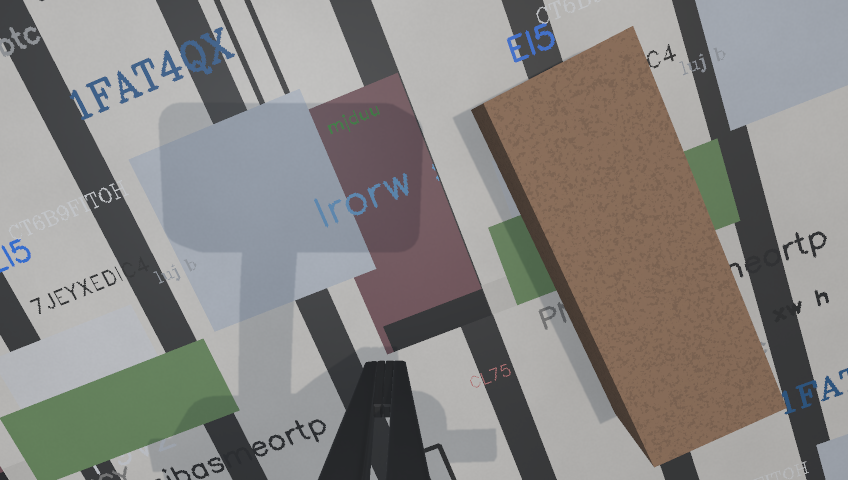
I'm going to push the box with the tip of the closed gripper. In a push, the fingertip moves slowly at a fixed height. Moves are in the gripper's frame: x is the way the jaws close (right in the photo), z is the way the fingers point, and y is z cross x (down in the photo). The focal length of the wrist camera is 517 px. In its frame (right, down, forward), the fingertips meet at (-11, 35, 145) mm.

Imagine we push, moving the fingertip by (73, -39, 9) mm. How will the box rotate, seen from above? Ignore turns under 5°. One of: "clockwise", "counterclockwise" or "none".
clockwise

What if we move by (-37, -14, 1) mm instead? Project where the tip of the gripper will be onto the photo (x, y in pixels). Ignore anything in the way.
(247, 325)

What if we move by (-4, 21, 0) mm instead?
(376, 423)

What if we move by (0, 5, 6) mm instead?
(387, 368)
